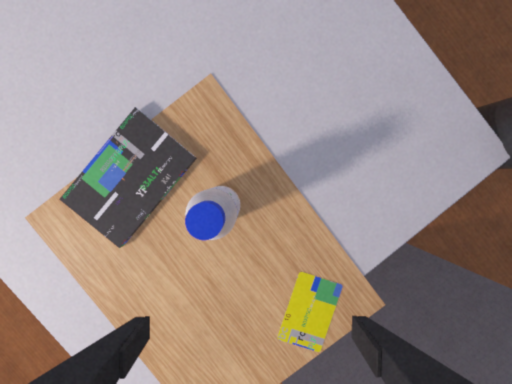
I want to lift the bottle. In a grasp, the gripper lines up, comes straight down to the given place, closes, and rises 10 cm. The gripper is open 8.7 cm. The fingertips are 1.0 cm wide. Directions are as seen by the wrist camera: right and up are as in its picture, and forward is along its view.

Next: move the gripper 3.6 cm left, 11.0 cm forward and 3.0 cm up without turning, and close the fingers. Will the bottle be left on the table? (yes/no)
no

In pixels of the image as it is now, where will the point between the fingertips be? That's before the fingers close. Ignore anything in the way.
[208, 226]
